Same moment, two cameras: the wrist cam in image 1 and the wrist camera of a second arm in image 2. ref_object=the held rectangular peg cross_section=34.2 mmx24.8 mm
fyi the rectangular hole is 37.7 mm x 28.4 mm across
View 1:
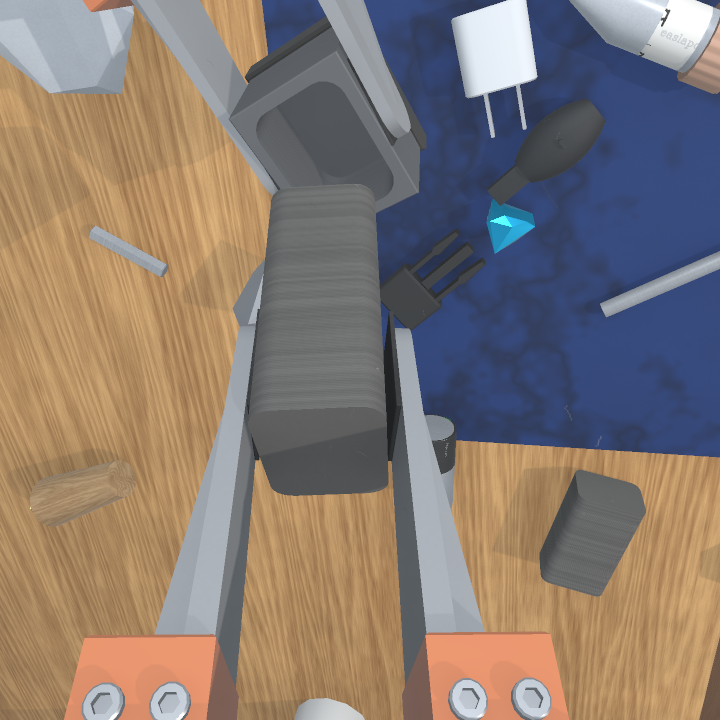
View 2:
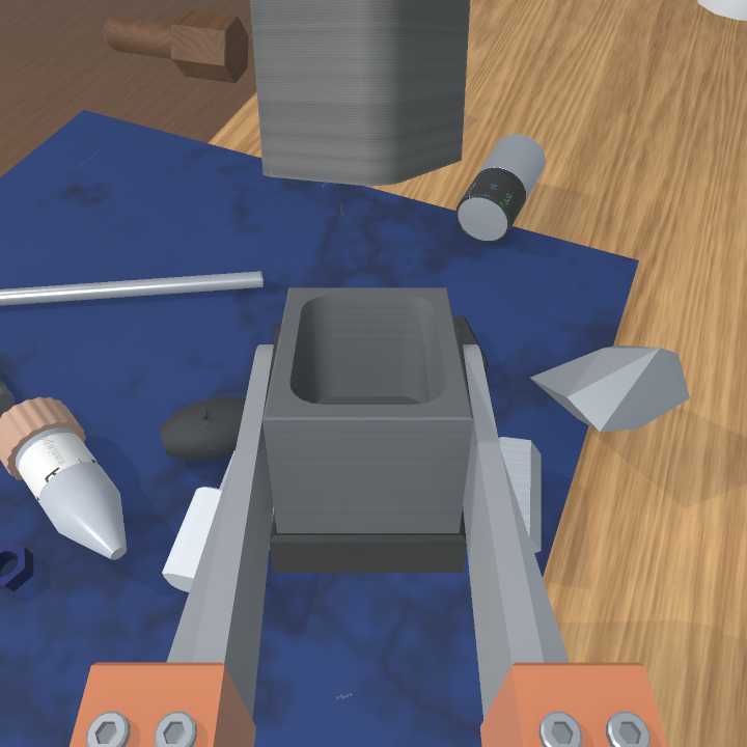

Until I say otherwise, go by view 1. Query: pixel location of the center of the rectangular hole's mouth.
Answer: (326, 157)
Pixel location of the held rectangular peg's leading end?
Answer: (327, 241)
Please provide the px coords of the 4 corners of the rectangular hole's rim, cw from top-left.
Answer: (246, 124), (331, 71), (401, 188), (321, 228)
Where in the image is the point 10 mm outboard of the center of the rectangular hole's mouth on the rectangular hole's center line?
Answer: (321, 174)
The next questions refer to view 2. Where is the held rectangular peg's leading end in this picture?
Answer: (367, 165)
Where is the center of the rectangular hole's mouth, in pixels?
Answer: (368, 343)
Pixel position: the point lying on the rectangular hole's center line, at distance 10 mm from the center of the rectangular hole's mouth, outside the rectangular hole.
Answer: (368, 298)
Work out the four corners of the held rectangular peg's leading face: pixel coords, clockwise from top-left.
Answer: (251, 175), (354, 150), (469, 157), (386, 187)
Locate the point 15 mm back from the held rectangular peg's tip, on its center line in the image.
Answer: (367, 72)
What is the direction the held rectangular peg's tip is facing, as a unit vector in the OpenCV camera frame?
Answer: [0.01, 0.90, 0.44]
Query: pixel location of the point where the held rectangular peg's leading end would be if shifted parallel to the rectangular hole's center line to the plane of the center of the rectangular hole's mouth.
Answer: (367, 321)
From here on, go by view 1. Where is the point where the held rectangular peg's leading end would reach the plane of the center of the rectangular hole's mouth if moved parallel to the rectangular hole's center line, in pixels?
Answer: (341, 179)
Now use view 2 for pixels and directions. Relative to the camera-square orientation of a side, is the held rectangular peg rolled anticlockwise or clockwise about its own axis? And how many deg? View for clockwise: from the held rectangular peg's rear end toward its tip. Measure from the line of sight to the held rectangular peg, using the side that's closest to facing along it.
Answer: 28.7 degrees clockwise
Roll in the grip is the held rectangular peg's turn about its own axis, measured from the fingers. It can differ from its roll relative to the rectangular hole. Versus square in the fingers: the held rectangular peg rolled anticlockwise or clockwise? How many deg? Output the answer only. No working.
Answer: 5.8 degrees anticlockwise
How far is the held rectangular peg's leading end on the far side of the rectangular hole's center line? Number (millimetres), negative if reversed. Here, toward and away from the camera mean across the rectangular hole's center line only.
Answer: 7.8
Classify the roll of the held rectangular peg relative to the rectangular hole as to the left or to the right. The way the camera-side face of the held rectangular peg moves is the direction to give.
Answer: Left
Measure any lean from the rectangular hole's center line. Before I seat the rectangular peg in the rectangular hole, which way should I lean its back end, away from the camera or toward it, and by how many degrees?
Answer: Toward the camera, by 10.6 degrees.
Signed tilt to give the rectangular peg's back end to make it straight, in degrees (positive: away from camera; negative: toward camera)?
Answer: -10.6°
